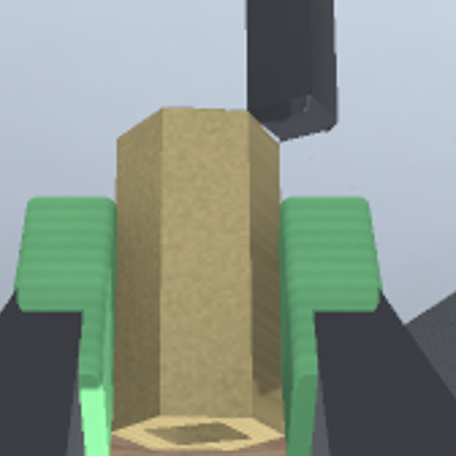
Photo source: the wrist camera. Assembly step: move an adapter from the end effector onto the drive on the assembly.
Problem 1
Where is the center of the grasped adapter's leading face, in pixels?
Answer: (198, 139)
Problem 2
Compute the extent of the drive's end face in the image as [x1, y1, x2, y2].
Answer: [254, 109, 332, 144]
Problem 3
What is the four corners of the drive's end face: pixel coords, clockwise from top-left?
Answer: (254, 122), (307, 109), (332, 132), (280, 144)
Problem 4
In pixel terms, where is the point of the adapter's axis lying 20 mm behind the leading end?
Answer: (198, 290)
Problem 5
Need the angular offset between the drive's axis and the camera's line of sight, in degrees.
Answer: 64
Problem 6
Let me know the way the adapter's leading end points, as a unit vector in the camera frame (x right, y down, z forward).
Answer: [0.00, -0.95, 0.32]
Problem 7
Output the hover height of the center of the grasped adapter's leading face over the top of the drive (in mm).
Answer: 6
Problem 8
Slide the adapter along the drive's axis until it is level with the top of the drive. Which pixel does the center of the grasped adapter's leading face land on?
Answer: (198, 96)
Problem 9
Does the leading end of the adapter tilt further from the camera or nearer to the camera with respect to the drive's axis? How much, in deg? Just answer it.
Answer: 0°
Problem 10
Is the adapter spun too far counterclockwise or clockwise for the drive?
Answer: Clockwise
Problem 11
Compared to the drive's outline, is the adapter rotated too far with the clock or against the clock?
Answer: with
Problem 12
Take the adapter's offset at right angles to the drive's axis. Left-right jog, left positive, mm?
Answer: -12 mm
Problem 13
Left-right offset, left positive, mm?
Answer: 12 mm
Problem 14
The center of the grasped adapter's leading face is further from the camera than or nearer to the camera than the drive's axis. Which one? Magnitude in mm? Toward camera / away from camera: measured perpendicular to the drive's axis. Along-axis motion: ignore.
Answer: 9 mm nearer
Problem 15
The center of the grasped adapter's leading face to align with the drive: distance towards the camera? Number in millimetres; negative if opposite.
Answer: -9
